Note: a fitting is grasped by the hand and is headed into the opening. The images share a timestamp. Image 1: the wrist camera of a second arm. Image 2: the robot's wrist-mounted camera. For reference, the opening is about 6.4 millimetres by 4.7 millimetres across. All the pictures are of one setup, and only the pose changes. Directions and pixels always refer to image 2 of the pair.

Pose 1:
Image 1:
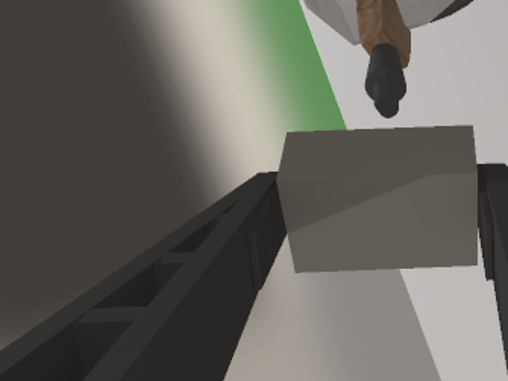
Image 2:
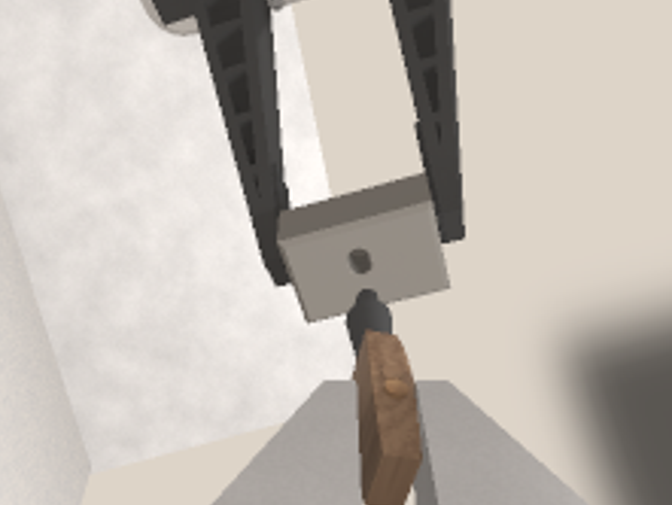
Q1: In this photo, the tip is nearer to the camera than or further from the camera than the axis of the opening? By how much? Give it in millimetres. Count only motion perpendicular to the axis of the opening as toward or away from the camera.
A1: 1 mm nearer
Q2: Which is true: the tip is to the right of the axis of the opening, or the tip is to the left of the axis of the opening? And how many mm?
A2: 1 mm right
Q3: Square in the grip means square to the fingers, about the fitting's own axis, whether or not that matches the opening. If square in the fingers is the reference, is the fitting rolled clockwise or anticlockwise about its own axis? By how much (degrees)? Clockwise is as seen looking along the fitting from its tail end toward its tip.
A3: 13.3 degrees clockwise
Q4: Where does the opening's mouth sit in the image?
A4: (359,262)
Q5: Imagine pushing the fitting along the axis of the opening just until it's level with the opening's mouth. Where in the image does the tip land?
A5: (362,256)
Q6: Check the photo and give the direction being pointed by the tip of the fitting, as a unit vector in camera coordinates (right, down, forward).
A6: [-0.04, -0.62, 0.78]

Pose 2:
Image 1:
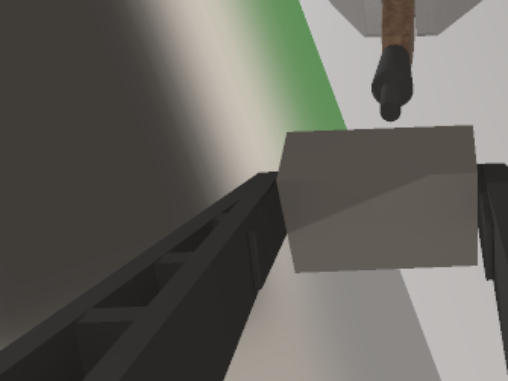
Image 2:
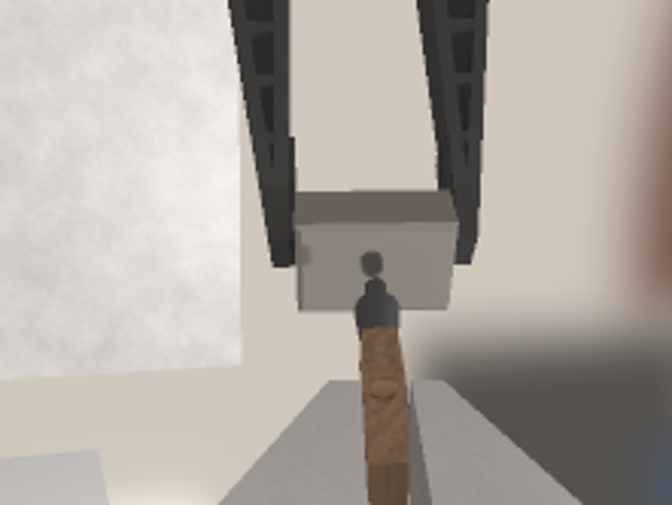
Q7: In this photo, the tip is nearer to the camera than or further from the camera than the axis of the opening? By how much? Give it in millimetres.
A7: 3 mm nearer
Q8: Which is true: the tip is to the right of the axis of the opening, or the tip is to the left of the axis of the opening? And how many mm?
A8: 0 mm
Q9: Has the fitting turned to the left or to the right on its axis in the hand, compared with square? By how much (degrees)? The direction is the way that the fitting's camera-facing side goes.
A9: 3.5 degrees left
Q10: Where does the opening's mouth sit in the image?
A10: (370,264)
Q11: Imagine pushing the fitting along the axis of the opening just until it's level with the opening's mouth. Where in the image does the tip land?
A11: (371,252)
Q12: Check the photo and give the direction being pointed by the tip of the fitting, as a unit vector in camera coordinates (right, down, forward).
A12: [0.00, -0.67, 0.74]

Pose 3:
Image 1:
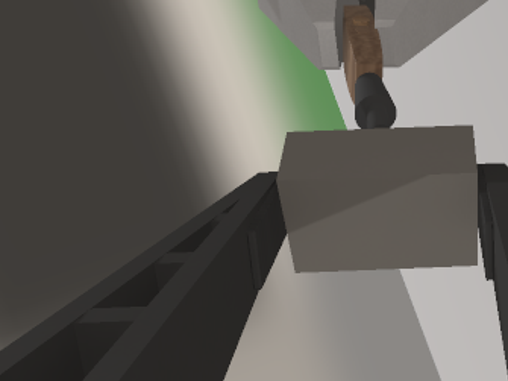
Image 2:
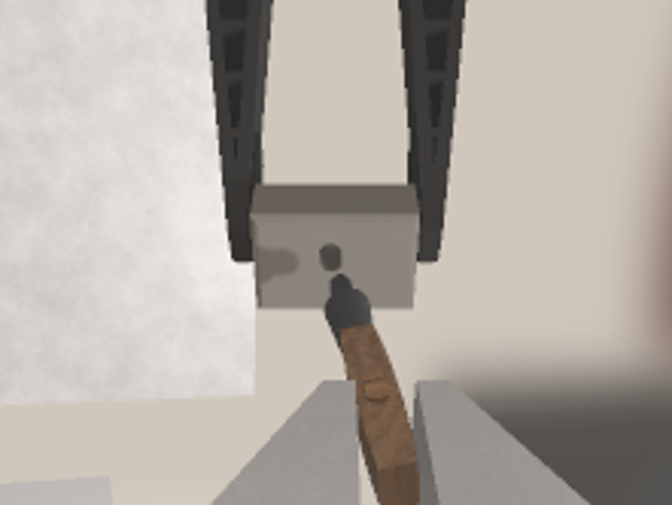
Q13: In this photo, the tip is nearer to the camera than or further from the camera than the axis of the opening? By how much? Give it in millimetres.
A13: 0 mm
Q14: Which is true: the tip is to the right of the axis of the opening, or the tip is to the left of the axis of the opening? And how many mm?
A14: 2 mm right
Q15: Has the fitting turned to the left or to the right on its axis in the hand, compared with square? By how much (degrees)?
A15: 7.2 degrees left
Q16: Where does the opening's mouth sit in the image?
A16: (330,258)
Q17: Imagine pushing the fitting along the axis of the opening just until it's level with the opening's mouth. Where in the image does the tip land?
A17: (339,259)
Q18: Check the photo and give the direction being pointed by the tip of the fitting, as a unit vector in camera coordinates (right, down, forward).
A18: [-0.16, -0.68, 0.71]

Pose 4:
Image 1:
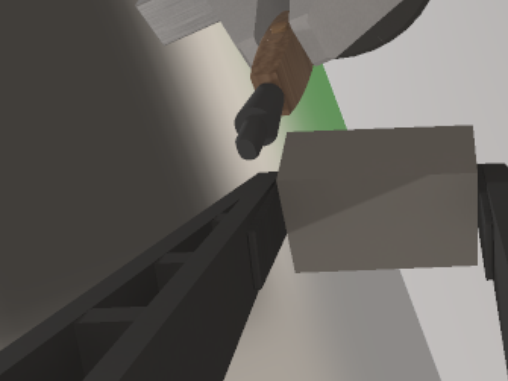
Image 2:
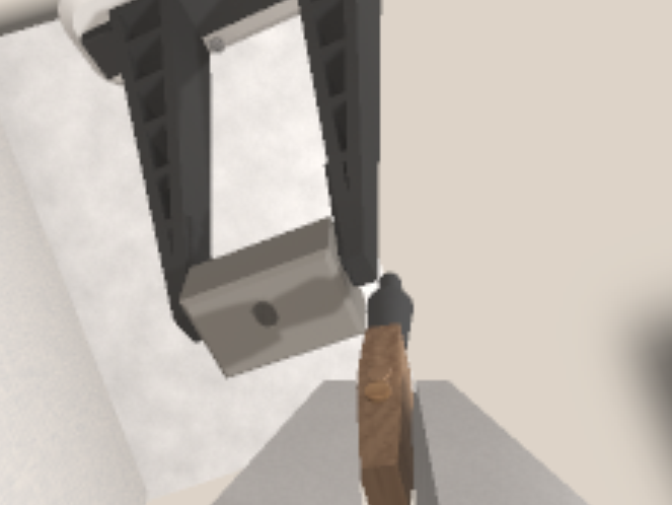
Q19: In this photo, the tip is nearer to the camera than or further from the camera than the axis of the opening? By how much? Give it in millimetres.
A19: 12 mm nearer
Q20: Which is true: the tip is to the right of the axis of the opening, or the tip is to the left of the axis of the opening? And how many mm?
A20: 26 mm right
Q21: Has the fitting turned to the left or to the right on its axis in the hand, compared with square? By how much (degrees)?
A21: 13.3 degrees left
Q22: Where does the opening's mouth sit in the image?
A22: (265,315)
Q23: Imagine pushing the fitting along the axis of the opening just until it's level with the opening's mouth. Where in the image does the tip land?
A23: (389,269)
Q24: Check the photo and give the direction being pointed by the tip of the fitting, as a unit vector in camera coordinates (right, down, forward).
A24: [0.07, -0.69, 0.72]

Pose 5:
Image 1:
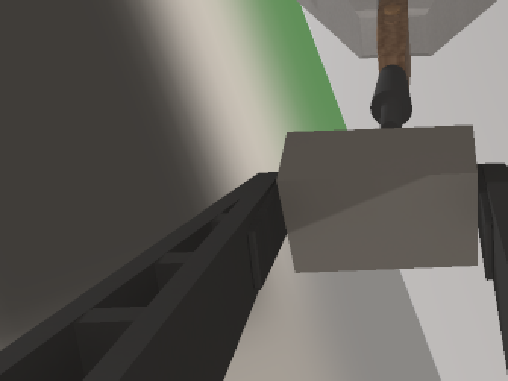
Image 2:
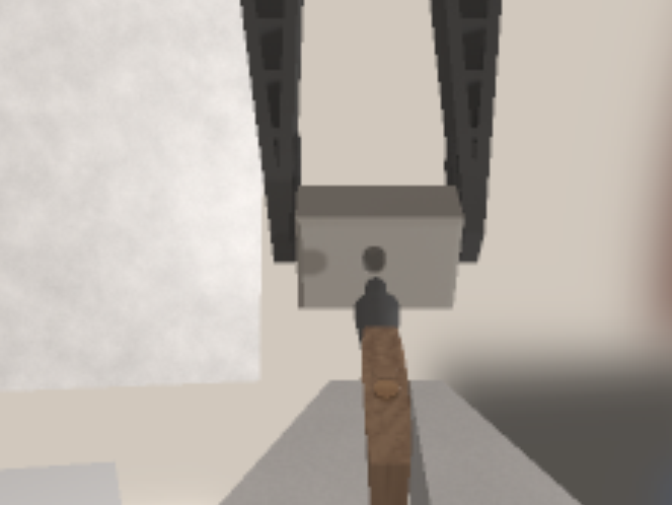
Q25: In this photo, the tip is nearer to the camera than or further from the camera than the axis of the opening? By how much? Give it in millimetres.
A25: 0 mm
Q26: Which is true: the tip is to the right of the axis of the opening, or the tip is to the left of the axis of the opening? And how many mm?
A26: 0 mm
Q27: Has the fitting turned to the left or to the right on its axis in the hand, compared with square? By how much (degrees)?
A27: 0.0 degrees
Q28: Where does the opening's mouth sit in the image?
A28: (373,260)
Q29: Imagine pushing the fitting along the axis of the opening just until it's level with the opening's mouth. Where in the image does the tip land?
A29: (373,260)
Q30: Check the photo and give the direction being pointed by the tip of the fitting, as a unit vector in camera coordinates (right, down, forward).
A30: [0.00, -0.67, 0.74]

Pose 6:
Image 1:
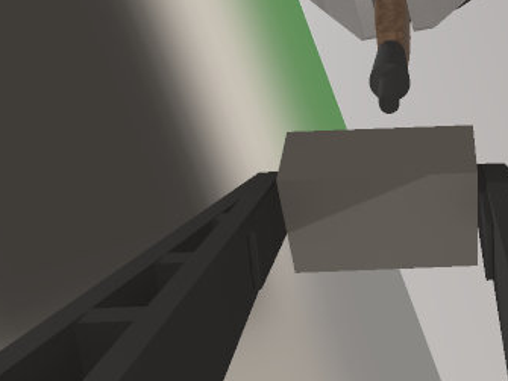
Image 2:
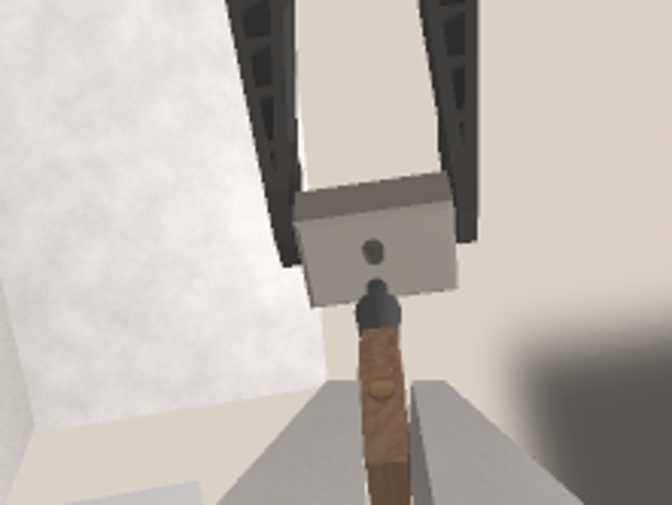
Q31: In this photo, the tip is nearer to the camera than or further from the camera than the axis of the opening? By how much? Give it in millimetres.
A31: 2 mm nearer
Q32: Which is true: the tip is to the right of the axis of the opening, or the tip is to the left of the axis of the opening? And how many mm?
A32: 0 mm
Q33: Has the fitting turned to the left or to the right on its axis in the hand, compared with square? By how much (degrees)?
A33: 6.5 degrees left
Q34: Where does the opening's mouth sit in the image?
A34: (372,253)
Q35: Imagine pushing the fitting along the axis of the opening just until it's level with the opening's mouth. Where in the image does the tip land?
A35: (373,244)
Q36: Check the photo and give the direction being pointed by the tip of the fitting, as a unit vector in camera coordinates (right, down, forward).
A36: [0.01, -0.67, 0.75]
